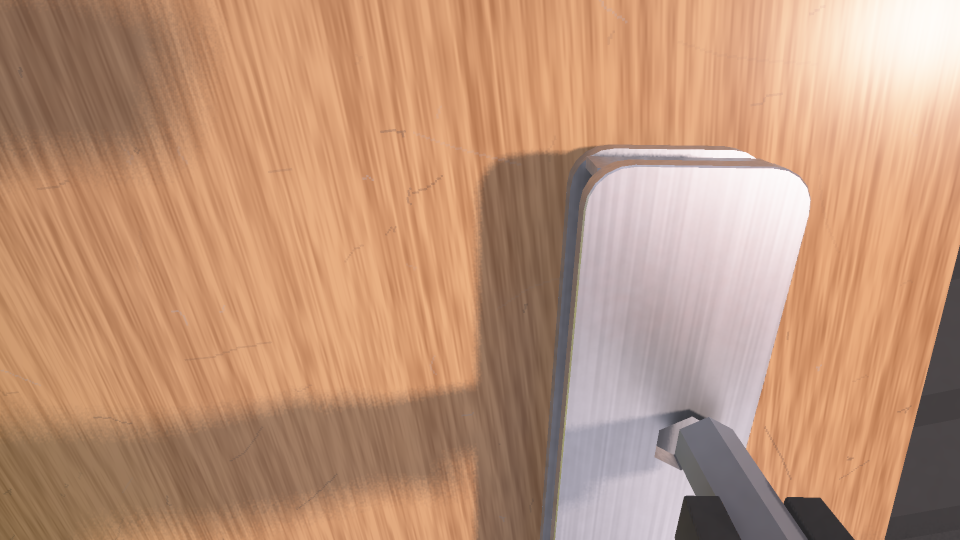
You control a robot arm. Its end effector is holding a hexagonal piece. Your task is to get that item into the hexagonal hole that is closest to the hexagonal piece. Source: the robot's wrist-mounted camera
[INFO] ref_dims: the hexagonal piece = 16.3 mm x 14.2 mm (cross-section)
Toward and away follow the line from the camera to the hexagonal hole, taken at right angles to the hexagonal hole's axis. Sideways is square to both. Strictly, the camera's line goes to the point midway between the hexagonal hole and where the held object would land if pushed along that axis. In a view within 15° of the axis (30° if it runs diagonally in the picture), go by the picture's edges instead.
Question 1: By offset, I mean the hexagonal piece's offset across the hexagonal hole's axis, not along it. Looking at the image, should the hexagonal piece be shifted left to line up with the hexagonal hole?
Yes
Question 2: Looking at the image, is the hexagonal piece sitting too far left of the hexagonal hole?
No
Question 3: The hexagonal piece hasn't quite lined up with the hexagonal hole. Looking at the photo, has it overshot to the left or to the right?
It has overshot to the right.
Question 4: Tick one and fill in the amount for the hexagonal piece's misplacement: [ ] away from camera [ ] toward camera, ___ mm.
Toward camera, 2.7 mm
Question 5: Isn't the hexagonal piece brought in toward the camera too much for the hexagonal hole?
Yes
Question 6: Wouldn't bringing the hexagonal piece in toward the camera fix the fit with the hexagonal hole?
No
